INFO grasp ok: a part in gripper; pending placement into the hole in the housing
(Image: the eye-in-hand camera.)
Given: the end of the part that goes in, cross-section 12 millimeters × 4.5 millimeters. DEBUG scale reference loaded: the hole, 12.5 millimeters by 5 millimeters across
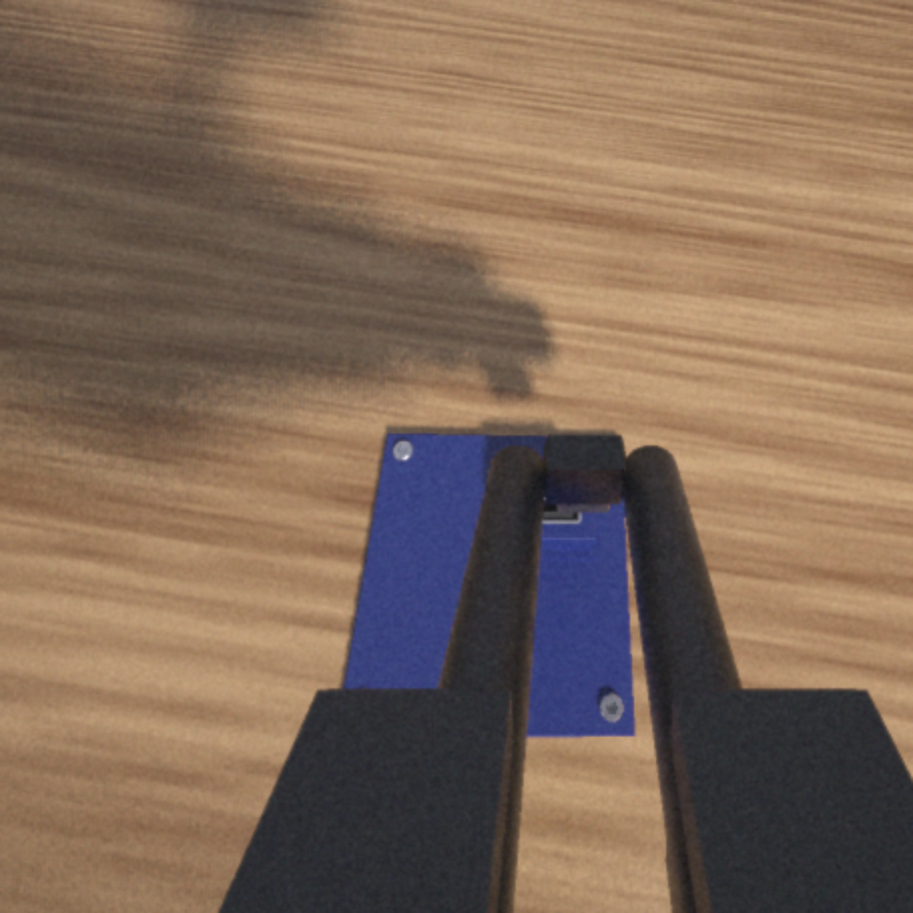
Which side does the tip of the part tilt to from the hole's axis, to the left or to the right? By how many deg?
3.6 degrees right
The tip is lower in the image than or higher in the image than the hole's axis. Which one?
lower
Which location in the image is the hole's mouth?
(553, 510)
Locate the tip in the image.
(583, 502)
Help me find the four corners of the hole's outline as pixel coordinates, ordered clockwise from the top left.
(529, 499), (578, 500), (578, 520), (528, 520)
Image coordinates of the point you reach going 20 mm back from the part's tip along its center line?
(584, 475)
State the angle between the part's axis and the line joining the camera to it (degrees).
15.5
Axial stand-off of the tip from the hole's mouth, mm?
Hard to tell from nearly end-on: roughly 7 to 25 mm. A look from the side would help.
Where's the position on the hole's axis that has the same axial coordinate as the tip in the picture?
(555, 496)
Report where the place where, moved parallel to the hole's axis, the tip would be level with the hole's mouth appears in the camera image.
(579, 516)
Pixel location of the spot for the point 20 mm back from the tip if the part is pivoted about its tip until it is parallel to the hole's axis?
(590, 477)
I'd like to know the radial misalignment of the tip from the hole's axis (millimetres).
6.5
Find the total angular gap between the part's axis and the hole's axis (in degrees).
3.8
